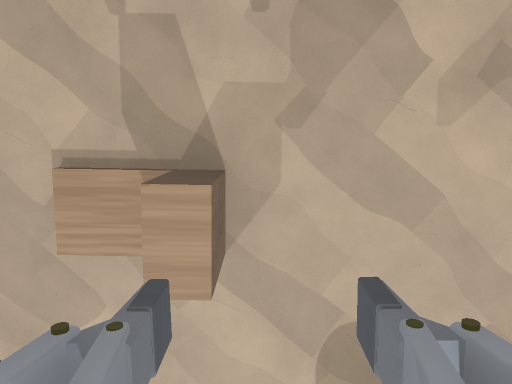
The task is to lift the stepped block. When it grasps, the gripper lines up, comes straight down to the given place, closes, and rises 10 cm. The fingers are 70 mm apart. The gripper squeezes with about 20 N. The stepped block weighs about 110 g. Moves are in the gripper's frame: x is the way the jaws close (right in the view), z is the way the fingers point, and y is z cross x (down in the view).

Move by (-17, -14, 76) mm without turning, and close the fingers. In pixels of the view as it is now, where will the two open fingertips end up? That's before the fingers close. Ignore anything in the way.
(170, 225) and (294, 223)

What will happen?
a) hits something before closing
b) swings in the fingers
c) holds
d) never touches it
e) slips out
a
